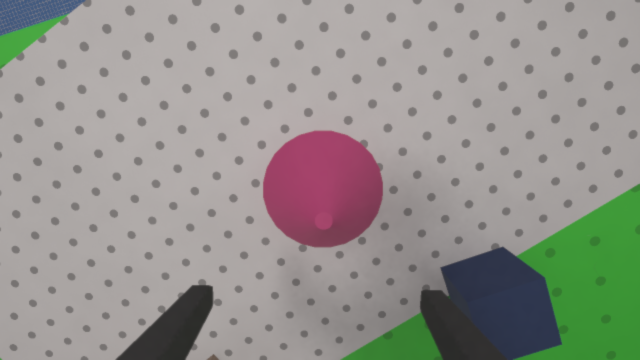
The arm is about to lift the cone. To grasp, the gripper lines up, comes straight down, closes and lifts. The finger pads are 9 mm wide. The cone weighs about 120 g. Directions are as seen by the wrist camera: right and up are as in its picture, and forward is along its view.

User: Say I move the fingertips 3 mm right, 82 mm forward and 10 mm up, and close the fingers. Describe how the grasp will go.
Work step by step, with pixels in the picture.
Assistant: Open fingertips: (261, 231) and (383, 233)
Their height above the table: 44 mm
Way in: clear.
The fingers overlap it by 13 mm from their tips.
They meet a corner or a slope.
That's too steep for friction to hold.
Answer: It slips out as the fingers close.

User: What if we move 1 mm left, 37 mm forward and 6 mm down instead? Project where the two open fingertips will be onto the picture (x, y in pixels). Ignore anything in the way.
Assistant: (237, 281) and (395, 284)

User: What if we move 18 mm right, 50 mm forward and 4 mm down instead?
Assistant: (282, 269) and (427, 272)
